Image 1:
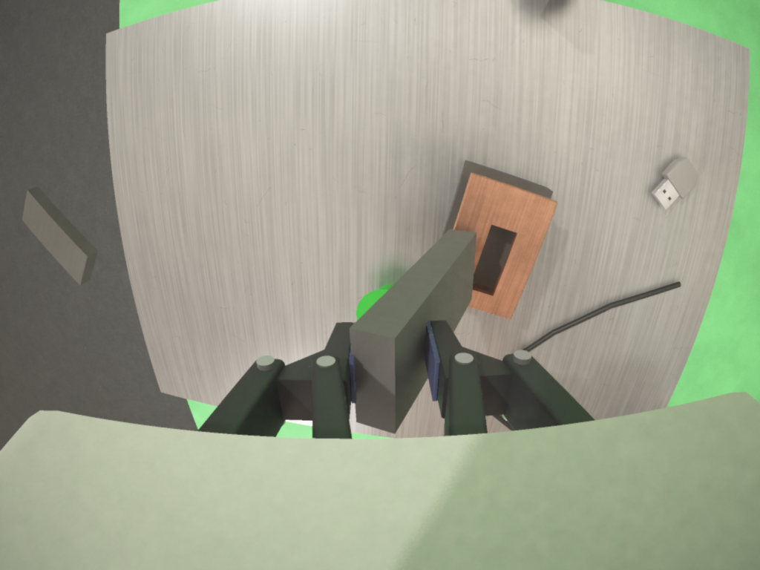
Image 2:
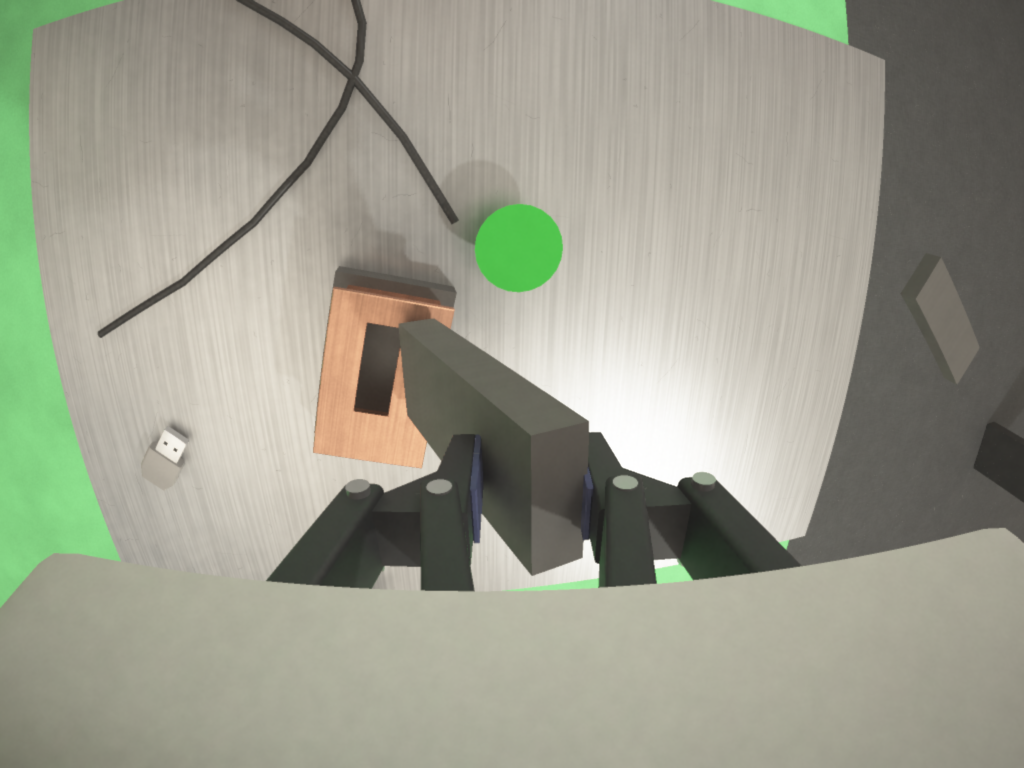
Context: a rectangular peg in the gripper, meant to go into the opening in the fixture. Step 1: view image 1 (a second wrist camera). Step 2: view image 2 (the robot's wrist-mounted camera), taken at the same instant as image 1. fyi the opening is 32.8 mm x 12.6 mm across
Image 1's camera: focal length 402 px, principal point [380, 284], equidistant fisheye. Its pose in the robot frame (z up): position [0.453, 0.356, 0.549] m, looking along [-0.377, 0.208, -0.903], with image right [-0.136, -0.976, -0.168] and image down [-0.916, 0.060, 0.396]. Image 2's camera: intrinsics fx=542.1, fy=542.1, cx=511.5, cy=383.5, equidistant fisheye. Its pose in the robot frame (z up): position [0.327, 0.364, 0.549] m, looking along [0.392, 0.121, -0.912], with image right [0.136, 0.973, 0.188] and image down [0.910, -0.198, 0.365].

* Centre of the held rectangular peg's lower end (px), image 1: [461, 265]
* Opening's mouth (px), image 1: [492, 261]
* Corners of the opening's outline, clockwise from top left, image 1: [491, 224], [517, 233], [493, 296], [468, 288]
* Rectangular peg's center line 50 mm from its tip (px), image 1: [425, 314]
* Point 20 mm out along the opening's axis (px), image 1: [496, 277]
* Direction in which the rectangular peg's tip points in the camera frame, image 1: [0.42, -0.39, 0.82]
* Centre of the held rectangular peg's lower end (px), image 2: [420, 367]
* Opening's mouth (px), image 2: [377, 371]
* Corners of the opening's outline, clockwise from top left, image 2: [366, 322], [403, 328], [388, 416], [353, 411]
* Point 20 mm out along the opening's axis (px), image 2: [374, 393]
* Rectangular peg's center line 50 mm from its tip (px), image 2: [476, 423]
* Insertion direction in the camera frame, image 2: [-0.19, -0.36, 0.91]
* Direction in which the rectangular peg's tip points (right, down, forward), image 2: [-0.44, -0.31, 0.84]
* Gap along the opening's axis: 4 mm
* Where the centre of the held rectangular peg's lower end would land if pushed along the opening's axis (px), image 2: [419, 364]
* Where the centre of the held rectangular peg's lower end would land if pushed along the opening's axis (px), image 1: [460, 262]

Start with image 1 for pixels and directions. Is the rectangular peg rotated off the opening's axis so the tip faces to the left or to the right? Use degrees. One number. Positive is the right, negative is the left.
15.0

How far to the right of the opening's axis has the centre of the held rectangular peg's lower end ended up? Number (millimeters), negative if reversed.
-15

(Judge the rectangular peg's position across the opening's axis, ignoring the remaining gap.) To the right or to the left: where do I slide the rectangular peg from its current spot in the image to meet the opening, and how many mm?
To the right, 15 mm

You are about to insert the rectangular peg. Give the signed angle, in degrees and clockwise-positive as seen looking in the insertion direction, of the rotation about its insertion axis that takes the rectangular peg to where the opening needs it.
+14.8°
